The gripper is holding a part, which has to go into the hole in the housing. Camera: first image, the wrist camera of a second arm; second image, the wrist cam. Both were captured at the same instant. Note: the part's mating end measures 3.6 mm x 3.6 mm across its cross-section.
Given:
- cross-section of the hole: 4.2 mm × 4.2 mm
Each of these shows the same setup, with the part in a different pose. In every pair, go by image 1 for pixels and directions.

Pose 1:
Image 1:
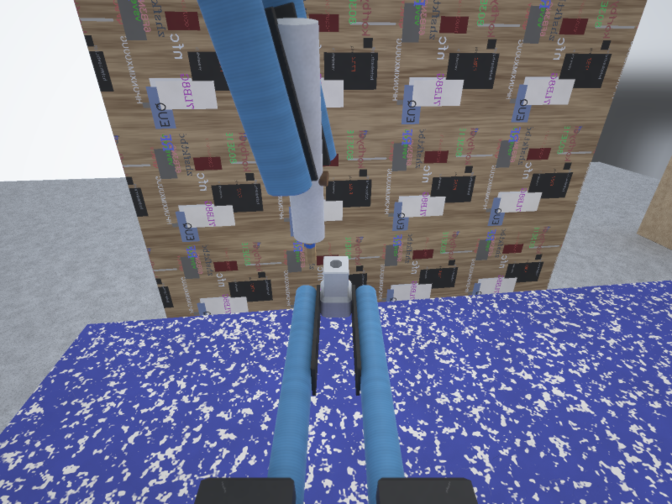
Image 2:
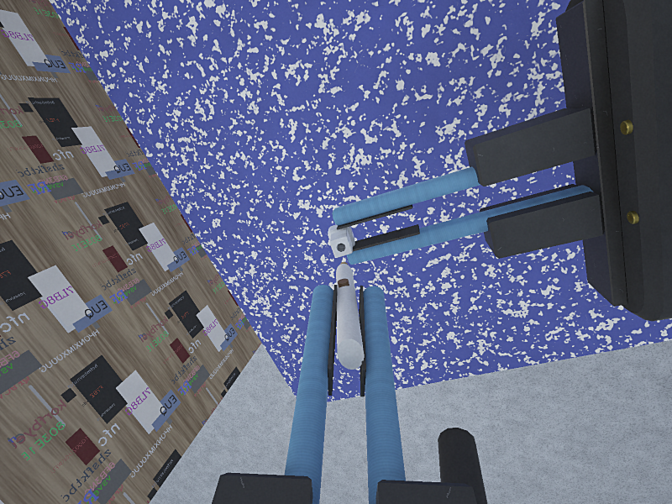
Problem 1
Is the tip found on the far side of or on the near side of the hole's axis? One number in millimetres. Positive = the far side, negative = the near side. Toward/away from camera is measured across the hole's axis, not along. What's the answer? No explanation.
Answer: 2.0

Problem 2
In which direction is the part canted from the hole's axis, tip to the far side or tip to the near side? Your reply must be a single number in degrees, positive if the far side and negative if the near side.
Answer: 2

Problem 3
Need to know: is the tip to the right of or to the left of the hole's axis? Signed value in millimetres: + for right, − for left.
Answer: -8.7
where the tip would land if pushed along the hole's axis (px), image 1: [311, 260]
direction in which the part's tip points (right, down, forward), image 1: [0.00, 0.72, 0.69]
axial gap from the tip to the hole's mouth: 0.2 mm

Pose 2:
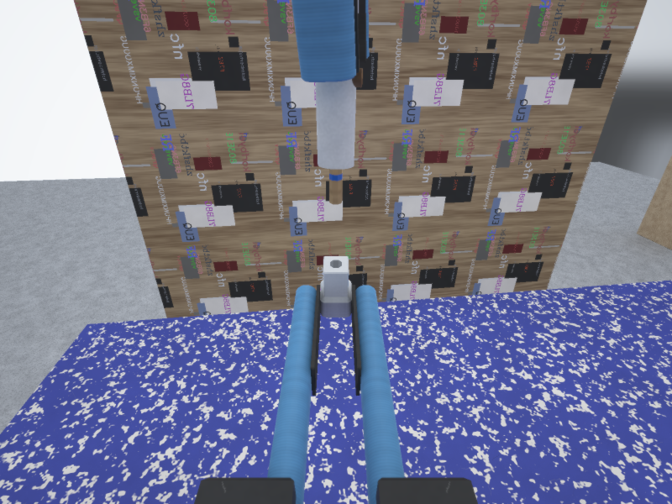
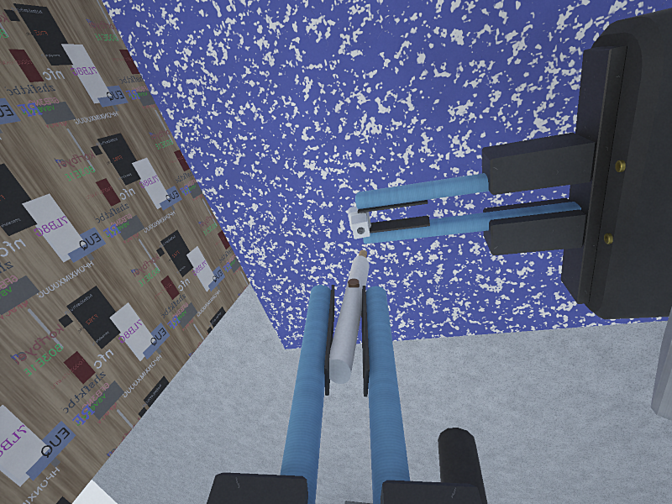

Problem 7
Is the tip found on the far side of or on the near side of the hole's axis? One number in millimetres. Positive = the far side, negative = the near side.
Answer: 0.0

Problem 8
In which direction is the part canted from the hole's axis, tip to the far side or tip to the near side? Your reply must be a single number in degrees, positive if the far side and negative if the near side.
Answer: -9

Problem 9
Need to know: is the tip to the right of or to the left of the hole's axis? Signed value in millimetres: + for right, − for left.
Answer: 0.0

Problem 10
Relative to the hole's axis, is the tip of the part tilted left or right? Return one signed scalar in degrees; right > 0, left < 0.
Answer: 0
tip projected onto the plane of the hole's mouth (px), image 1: [335, 263]
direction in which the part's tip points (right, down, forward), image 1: [0.00, 0.84, 0.54]
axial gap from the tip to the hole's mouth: 25.5 mm

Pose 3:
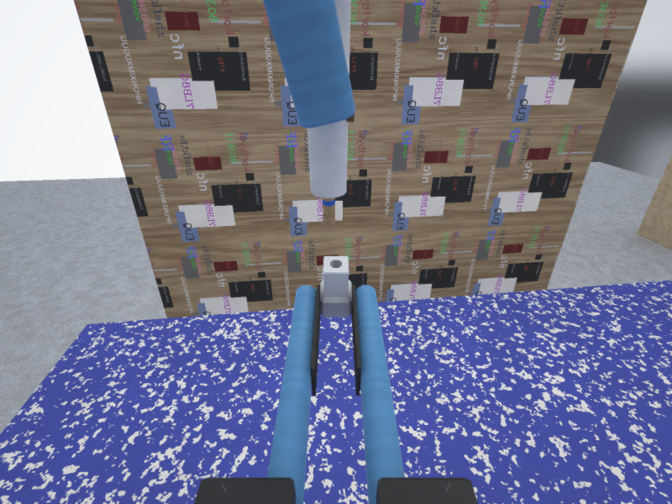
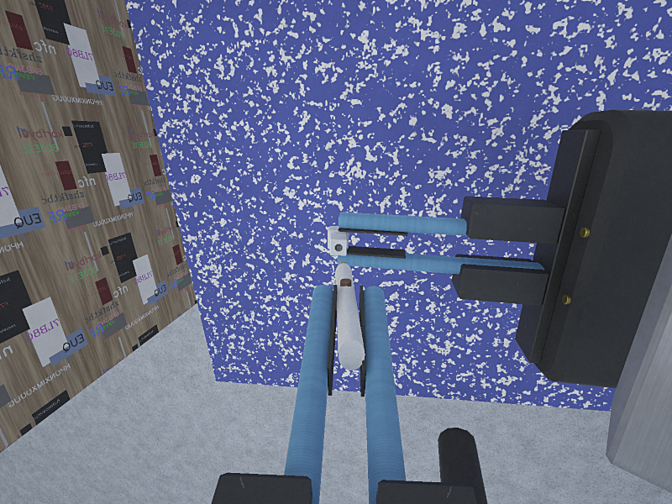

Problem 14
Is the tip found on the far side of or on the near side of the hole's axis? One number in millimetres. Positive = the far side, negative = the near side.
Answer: -1.4

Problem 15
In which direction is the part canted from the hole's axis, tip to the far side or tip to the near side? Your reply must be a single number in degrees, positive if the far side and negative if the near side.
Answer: 0

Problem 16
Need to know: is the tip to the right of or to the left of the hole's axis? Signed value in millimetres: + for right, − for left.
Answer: -2.1

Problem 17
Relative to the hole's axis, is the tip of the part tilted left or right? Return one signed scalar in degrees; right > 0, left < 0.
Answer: 0
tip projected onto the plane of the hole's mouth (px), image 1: [329, 266]
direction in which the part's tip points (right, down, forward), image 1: [0.00, 0.75, 0.66]
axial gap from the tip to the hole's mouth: 18.9 mm

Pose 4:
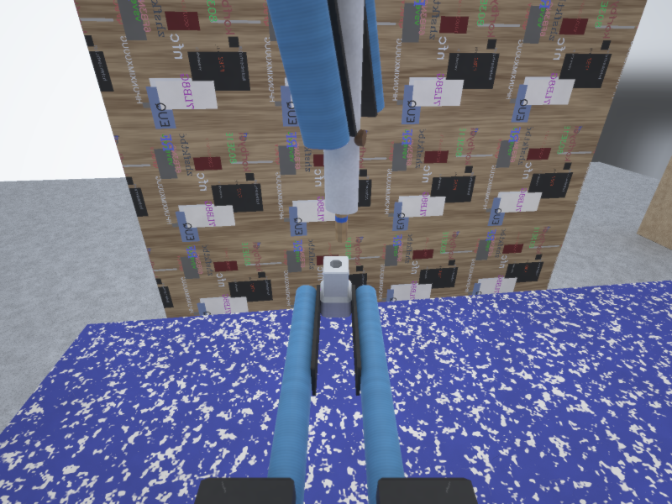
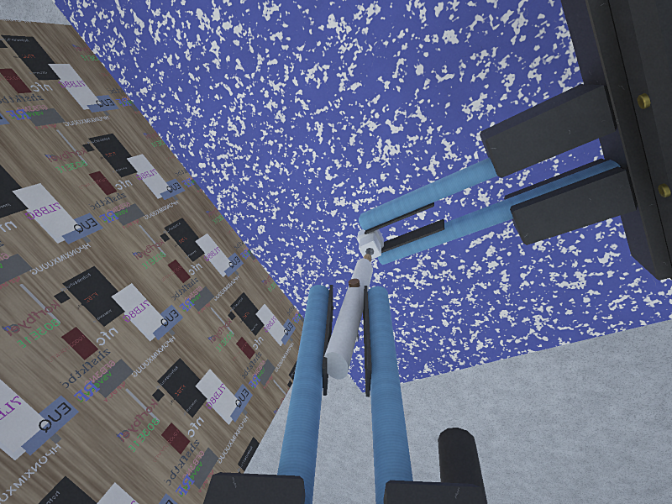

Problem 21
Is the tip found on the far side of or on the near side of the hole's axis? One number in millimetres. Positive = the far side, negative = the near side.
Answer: -0.1

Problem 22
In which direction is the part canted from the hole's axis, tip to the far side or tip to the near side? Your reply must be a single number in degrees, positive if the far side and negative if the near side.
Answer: -7

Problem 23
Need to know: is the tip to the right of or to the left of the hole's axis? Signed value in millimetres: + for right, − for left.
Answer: 1.8

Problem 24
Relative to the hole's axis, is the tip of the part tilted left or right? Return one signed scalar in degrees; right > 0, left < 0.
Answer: 1
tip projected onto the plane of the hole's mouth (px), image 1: [341, 264]
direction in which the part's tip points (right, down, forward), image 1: [0.01, 0.82, 0.57]
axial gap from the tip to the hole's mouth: 11.1 mm

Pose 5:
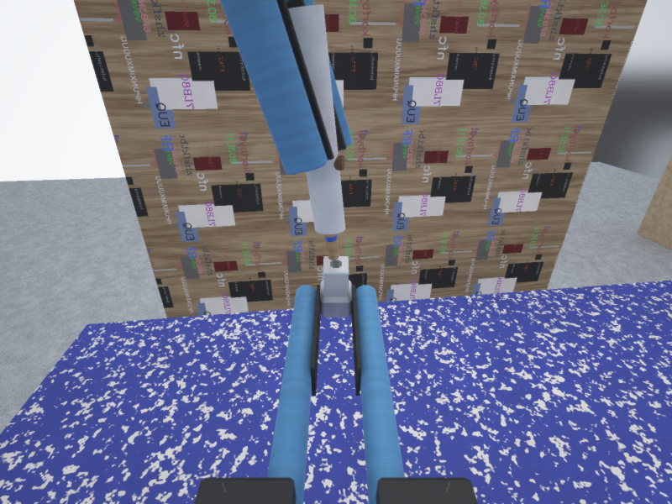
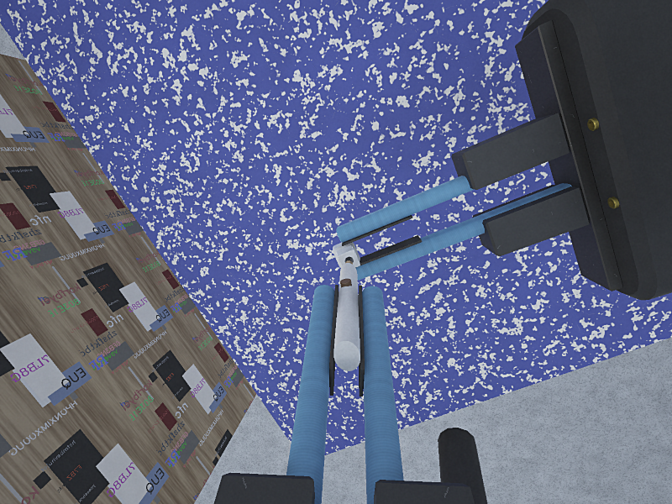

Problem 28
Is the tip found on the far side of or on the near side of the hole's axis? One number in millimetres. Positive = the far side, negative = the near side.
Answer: 0.7

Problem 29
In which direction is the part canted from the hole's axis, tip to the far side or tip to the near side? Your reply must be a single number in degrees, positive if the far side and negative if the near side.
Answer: -9

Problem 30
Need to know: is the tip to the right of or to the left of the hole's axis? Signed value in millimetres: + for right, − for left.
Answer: -0.8

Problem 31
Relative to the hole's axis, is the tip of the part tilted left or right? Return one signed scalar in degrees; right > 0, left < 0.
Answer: 6
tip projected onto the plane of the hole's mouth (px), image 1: [333, 262]
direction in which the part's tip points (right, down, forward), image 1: [0.10, 0.83, 0.54]
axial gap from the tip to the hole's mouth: 2.4 mm
